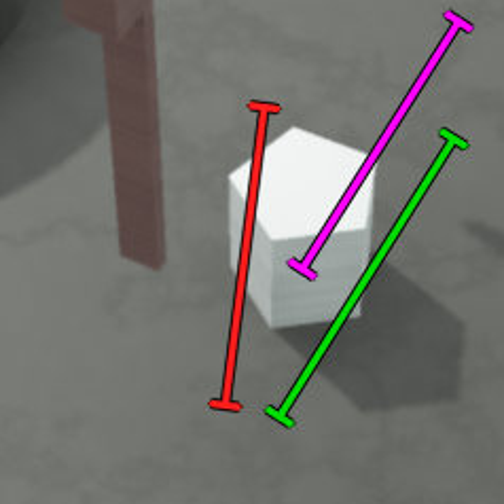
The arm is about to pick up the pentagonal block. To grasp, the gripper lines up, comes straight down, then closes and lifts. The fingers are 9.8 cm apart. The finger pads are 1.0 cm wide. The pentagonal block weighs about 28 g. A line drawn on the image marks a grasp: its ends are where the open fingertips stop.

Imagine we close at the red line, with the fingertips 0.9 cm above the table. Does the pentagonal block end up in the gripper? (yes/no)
no
